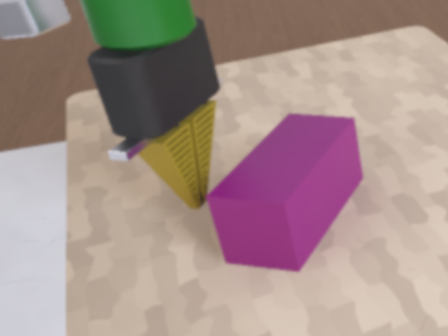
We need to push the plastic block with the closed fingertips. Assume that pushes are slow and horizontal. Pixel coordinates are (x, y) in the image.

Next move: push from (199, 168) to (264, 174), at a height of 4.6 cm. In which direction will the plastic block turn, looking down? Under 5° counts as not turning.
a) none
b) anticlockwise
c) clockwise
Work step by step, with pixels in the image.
In the image, it goes mostly right.
The center of mass is at (293, 186). Projected to the push's height, it's at (288, 160).
The push's line passes below the center of mass.
Pushing right, below the center of mass, turns it counterclockwise.
Answer: b
